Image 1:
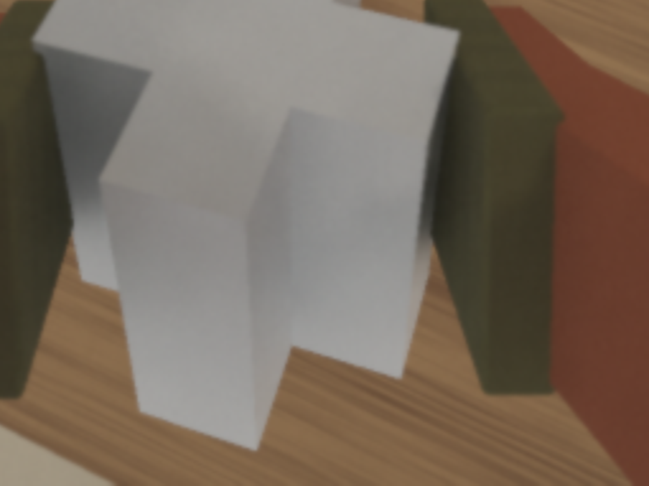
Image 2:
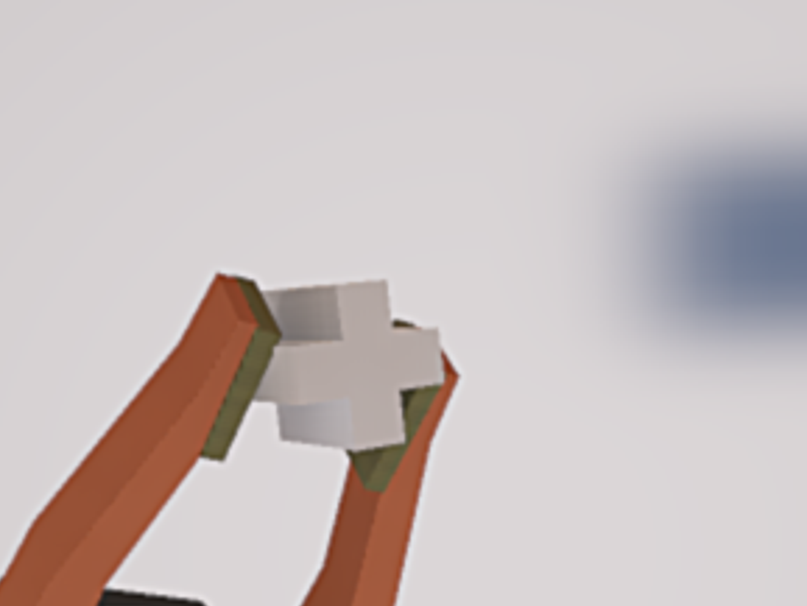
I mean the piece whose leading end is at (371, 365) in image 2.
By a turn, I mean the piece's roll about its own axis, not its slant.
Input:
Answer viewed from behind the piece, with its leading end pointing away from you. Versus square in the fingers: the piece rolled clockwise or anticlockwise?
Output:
clockwise

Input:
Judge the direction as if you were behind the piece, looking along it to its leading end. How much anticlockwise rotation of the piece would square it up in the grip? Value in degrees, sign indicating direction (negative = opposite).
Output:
19

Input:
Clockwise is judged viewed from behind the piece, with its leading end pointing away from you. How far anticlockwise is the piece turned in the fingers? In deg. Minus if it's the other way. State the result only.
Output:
-19

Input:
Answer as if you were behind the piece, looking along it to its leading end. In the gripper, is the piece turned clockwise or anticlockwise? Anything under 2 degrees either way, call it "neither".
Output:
clockwise
